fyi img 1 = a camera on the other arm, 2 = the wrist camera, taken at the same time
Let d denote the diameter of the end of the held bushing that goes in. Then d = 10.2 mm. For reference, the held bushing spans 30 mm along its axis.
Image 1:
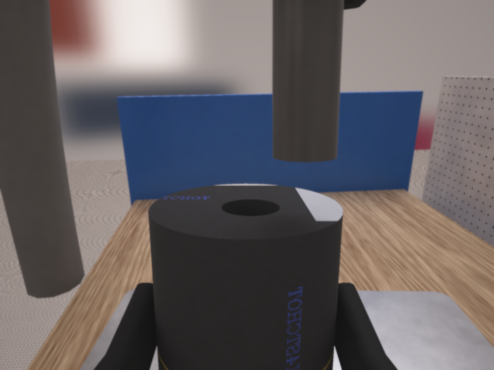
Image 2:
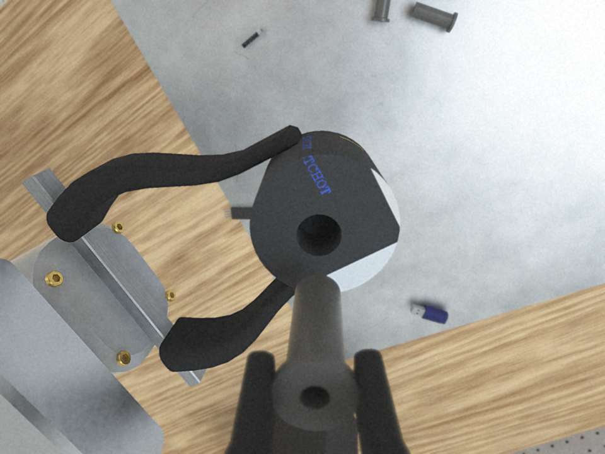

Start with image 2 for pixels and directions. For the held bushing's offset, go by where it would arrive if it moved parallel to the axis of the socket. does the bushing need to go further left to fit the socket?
no
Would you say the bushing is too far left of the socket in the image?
Yes
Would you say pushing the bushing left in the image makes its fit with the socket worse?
Yes
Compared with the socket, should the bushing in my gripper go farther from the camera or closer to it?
It should go closer to the camera.
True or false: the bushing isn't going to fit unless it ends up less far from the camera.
True
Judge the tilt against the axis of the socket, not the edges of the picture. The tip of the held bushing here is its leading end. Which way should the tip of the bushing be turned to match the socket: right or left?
Left
